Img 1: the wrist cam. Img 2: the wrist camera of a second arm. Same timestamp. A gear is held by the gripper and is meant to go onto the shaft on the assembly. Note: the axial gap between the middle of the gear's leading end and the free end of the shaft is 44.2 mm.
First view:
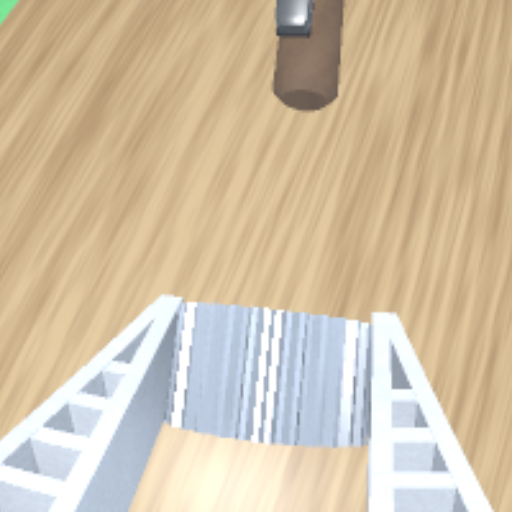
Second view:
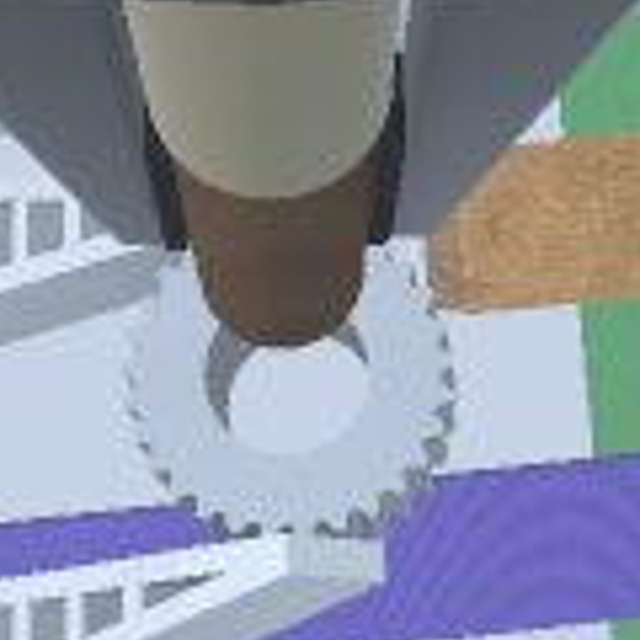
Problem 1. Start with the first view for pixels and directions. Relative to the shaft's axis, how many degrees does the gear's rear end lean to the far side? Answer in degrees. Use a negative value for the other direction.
4
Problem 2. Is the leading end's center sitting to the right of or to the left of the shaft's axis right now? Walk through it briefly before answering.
Leading end at (276, 318), shaft at (304, 100)
Gap along the axis ≈ 44.2 mm
Pushed straight on, it lands at (296, 99)
Its miss has a component of 7.4 px left
Scale that way ≈ 5.02 px/mm
Offset = 7.4 / 5.02 = 1.5 mm
Answer: left
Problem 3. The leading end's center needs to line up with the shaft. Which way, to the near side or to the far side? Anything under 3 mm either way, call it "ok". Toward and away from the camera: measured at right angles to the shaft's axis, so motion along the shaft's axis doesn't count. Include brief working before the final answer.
The first view: leading end at (276, 318), shaft at (304, 100)
The second view: leading end at (286, 372), shaft at (281, 274)
Let g be the gap along the axis, d the offset away from the first view's camera, and s the offset to the right in the first view
s ≈ -1.5 mm
In the first view it looks 39.2 mm out along the axis: 0.89 g + 0.46 d = 39.2
In the second view it looks -0.2 mm across the axis (right is positive): 1.0 d + 0.08 s = -0.2
Solving: g = 44.1 mm, d = -0.1 mm
Answer: ok
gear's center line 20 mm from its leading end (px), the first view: (266, 428)
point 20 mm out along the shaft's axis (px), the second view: (285, 331)
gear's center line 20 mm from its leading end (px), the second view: (302, 405)
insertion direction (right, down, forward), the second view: [0.00, -0.23, -0.97]
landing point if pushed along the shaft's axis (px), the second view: (277, 257)
